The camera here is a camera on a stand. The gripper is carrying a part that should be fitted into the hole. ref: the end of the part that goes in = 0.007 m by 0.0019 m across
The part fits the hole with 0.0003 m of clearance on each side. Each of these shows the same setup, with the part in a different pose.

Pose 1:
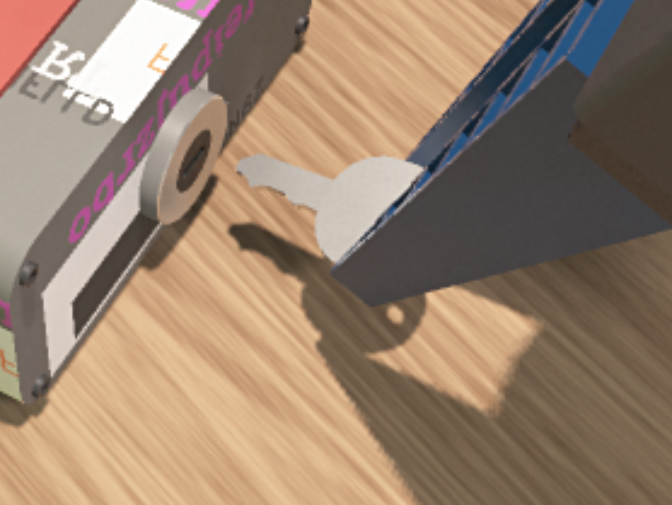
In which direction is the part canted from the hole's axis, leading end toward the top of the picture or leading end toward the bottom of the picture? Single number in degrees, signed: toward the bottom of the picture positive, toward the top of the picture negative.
3

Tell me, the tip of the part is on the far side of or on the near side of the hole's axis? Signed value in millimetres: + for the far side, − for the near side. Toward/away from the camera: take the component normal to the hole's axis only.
2

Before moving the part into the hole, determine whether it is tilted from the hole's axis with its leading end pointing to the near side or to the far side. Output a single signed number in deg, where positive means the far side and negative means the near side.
11

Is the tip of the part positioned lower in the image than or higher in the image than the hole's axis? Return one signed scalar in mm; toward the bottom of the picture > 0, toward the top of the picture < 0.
-3

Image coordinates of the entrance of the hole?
(194, 161)

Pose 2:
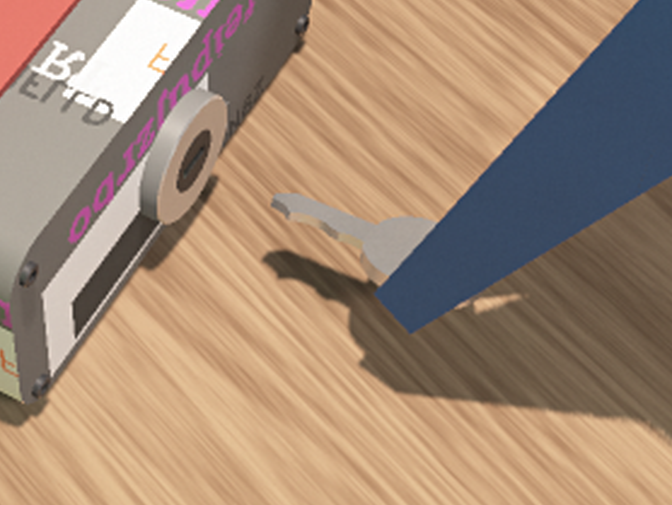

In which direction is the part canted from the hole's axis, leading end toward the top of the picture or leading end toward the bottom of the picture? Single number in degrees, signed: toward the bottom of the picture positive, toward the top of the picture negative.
2

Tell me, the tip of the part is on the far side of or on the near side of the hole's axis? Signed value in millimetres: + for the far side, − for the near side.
2

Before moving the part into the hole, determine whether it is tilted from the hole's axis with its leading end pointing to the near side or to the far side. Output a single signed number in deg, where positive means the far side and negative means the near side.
-1

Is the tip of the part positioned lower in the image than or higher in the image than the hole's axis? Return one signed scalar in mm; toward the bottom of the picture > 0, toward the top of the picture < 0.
0

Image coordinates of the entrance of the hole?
(194, 161)

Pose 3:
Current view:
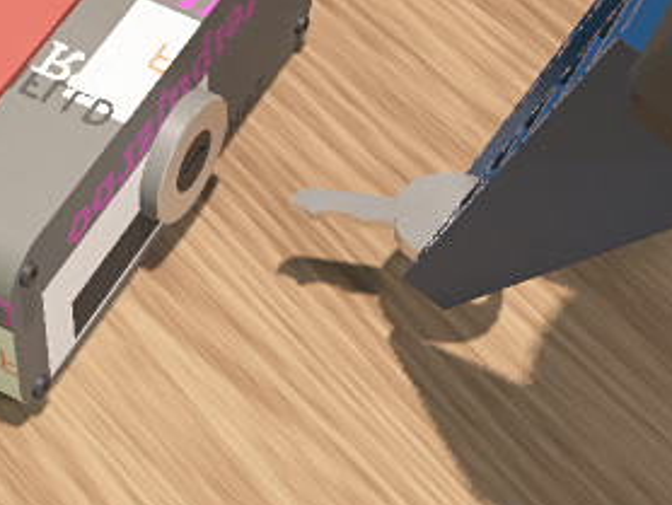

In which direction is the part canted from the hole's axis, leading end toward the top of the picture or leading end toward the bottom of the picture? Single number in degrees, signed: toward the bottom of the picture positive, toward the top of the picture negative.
17

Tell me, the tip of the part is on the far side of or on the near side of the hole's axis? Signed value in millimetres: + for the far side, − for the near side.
-1

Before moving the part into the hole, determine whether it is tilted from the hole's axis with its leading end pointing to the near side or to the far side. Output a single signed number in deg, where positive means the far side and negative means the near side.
-10

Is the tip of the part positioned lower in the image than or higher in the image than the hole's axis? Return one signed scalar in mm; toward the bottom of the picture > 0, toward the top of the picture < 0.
0

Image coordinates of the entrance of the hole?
(194, 161)
